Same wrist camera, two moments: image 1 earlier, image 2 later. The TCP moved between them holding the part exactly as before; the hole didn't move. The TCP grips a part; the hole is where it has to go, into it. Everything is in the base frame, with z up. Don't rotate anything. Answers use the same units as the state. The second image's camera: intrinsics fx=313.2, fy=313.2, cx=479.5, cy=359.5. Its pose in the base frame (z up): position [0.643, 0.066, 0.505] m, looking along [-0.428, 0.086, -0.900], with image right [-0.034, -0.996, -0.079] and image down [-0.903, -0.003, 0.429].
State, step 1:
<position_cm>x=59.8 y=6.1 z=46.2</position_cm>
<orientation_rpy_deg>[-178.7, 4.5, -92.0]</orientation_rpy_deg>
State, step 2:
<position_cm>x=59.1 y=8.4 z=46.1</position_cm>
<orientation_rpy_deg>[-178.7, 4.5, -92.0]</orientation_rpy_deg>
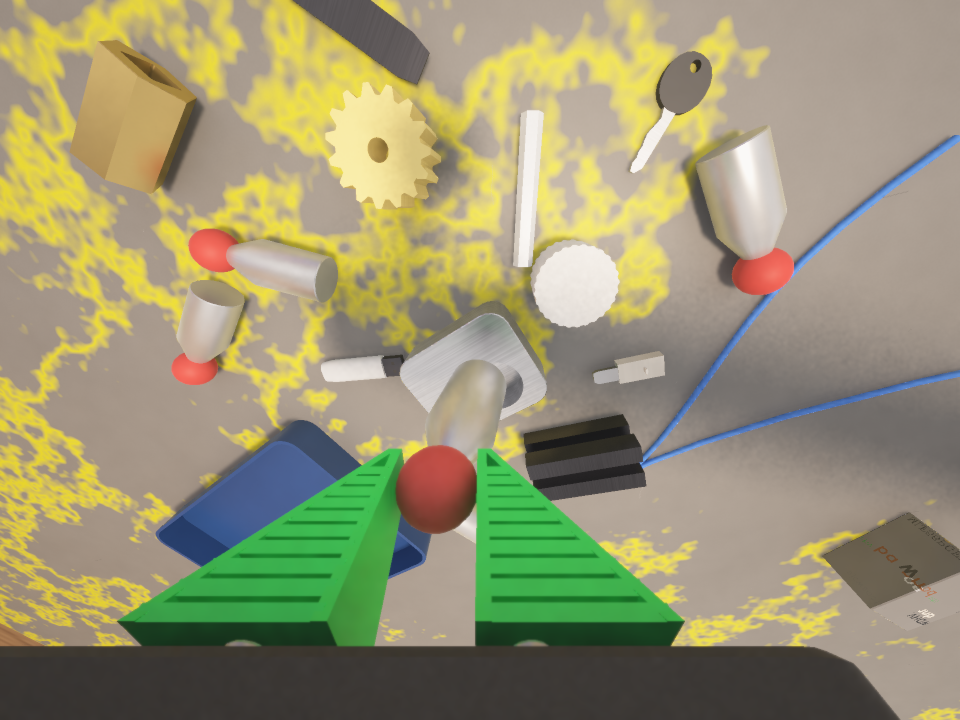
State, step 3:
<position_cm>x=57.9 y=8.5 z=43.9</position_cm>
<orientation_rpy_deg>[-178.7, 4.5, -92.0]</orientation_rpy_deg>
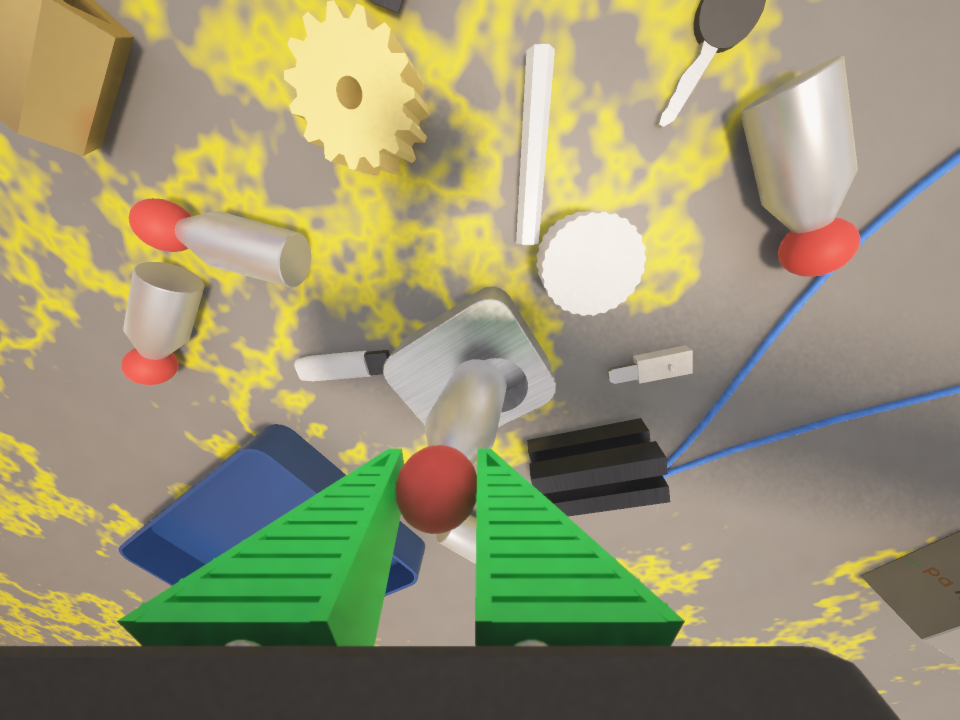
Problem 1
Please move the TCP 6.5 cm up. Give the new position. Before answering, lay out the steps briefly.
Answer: Now at x=57.9 y=8.5 z=43.9
Move by x=0.0 y=0.0 z=6.5
x: 57.9 + 0.0 = 57.9
y: 8.5 + 0.0 = 8.5
z: 43.9 + 6.5 = 50.4
=> x=57.9 y=8.5 z=50.4
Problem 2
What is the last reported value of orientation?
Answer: [-178.7, 4.5, -92.0]
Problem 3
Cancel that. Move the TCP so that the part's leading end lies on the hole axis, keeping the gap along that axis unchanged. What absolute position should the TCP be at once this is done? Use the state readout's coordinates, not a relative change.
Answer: x=57.3 y=7.8 z=43.9
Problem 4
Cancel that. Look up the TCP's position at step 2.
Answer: x=59.1 y=8.4 z=46.1
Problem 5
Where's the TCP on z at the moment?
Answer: 43.9 cm
